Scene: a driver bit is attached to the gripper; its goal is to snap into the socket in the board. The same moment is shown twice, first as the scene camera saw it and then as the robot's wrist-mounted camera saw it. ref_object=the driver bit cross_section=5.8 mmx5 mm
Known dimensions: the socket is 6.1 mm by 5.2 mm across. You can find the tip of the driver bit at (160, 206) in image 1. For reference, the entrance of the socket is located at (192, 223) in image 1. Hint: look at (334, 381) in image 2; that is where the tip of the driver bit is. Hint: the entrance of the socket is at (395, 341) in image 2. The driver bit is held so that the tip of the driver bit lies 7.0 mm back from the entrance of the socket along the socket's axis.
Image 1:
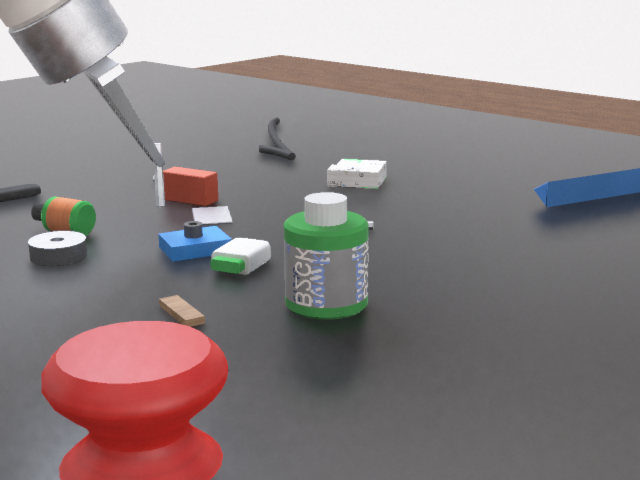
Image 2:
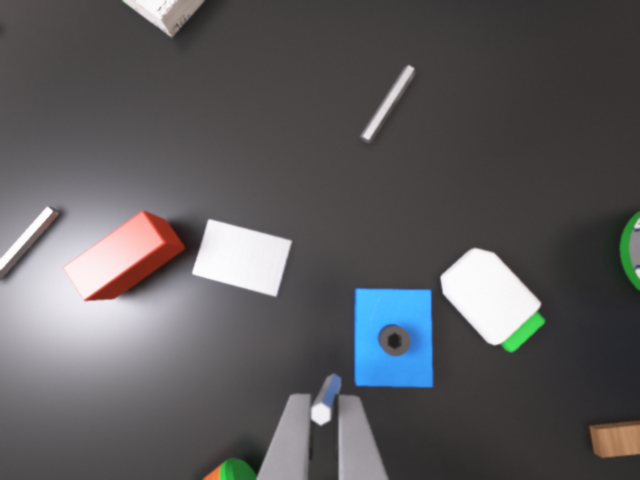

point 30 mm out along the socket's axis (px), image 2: (412, 355)
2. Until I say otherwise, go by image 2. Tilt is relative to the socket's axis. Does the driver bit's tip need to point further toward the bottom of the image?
No
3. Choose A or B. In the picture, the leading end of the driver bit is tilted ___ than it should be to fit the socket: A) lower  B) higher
A
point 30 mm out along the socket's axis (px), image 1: (190, 176)
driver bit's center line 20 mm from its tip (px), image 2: (328, 395)
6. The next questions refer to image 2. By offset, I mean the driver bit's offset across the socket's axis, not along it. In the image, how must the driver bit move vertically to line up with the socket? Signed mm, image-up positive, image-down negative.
+13.4 mm
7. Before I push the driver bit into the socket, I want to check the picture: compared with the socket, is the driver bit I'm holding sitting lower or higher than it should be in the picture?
lower
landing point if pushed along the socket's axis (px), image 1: (161, 216)
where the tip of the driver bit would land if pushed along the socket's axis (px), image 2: (333, 376)
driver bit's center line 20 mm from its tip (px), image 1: (158, 174)
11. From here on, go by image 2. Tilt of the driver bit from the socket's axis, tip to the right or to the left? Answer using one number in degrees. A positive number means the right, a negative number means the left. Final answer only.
6
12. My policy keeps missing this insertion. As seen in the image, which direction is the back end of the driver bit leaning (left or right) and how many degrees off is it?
Left, 6 degrees
